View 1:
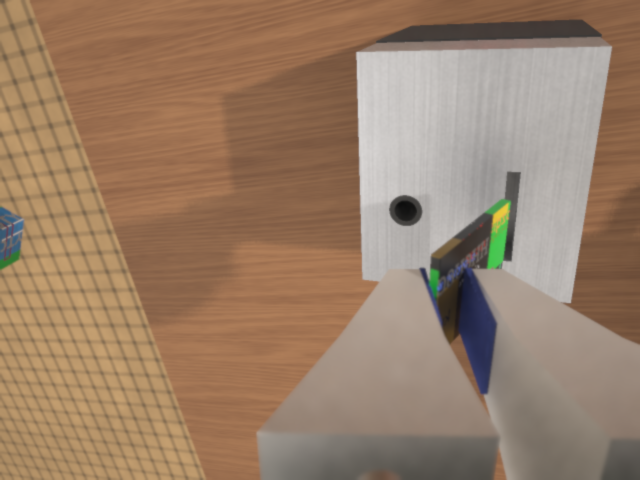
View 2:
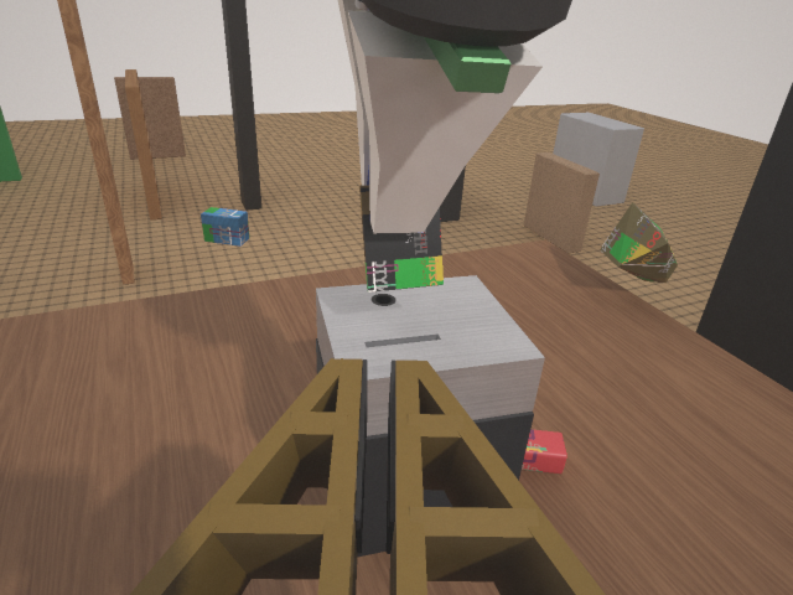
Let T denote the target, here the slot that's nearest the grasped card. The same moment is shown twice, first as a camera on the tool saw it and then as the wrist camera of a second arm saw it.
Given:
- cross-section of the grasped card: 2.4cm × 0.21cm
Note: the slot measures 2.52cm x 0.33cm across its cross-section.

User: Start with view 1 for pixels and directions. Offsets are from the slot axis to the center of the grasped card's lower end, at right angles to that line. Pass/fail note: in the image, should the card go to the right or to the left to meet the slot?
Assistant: To the right
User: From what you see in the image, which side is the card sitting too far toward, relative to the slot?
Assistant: The left
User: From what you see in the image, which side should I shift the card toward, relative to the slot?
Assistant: The right
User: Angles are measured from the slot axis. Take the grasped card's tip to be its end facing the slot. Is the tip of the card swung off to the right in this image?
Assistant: Yes.
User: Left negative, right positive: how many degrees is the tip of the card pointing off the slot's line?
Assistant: 21°
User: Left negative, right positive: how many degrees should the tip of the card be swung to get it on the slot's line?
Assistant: -21°
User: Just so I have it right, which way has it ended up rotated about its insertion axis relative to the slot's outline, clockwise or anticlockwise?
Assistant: Clockwise
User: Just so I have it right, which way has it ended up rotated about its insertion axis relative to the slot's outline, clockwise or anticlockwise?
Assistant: Clockwise
